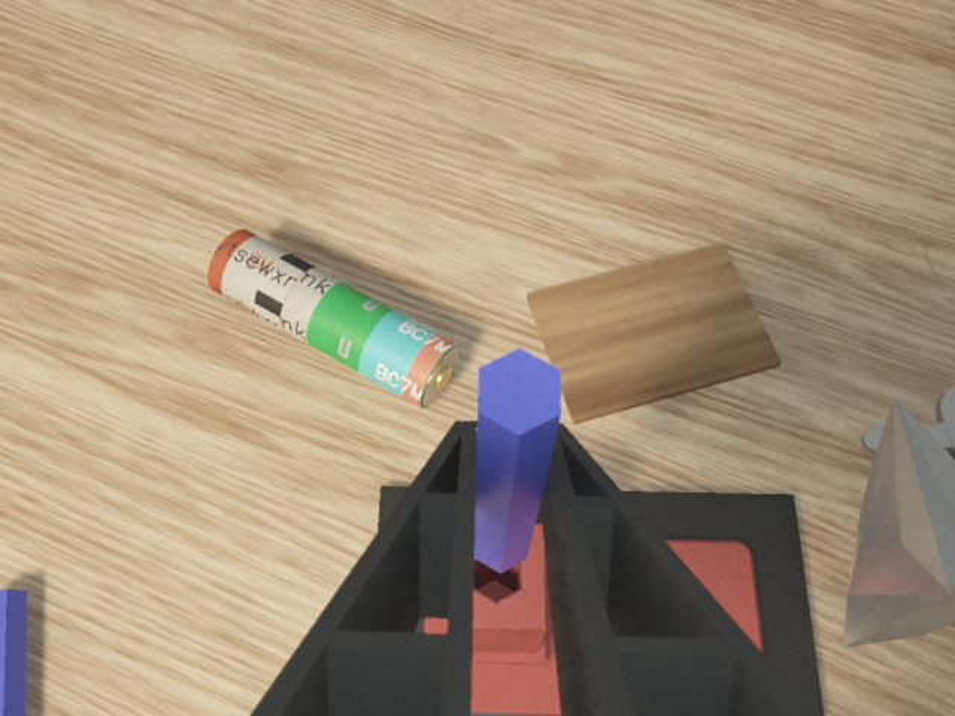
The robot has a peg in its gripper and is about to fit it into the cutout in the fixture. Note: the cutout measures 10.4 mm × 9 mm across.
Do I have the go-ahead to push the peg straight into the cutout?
Yes. It's lined up and straight, so slide it straight in.
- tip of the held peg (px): (500, 543)
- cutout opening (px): (497, 573)
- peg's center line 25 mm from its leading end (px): (506, 498)
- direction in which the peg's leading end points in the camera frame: [-0.01, 0.44, 0.90]
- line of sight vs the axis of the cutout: 13 deg
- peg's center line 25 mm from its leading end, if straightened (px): (506, 498)
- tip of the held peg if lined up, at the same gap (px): (501, 543)
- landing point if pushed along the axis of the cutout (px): (497, 573)
